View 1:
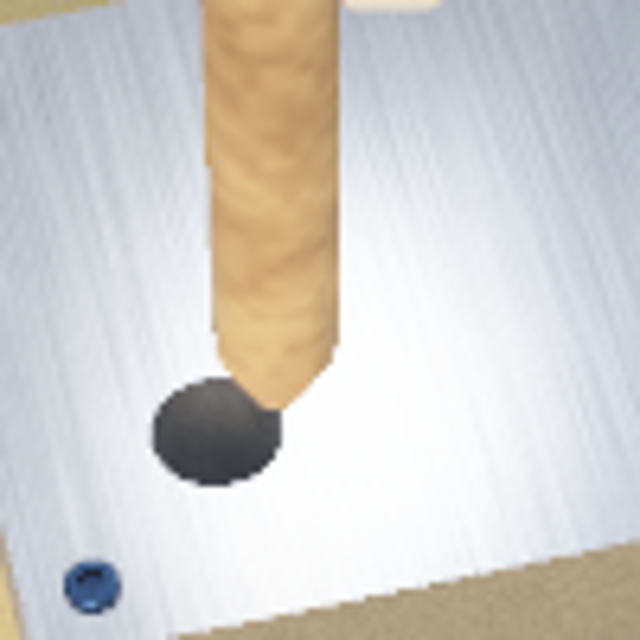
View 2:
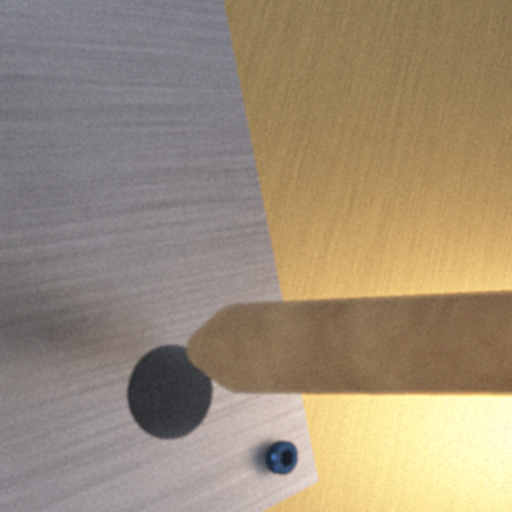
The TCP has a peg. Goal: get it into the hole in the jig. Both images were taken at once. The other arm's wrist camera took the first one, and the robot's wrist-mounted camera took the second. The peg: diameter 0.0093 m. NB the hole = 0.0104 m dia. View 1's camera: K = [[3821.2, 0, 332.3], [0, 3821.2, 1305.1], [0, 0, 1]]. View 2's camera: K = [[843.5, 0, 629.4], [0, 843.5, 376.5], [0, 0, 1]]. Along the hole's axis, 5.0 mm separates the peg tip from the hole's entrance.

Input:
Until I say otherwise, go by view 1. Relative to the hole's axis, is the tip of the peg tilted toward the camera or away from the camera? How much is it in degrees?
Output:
0 degrees

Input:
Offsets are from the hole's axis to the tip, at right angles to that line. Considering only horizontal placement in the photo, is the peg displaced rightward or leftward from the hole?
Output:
It's displaced rightward.

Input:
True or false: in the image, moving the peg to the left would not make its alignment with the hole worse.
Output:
True

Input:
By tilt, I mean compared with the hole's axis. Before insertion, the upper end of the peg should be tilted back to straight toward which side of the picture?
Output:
Left
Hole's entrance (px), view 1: (217, 431)
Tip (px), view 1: (276, 388)
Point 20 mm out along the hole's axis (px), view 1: (202, 258)
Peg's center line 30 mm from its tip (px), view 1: (272, 109)
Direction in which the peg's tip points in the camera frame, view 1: [0.00, 0.42, 0.91]
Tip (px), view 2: (203, 349)
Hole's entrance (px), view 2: (172, 392)
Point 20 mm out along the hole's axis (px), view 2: (313, 399)
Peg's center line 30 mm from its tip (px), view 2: (437, 344)
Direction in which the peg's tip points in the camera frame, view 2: [-0.92, 0.00, 0.40]
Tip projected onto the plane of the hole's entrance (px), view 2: (170, 348)
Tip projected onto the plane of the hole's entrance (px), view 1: (279, 430)
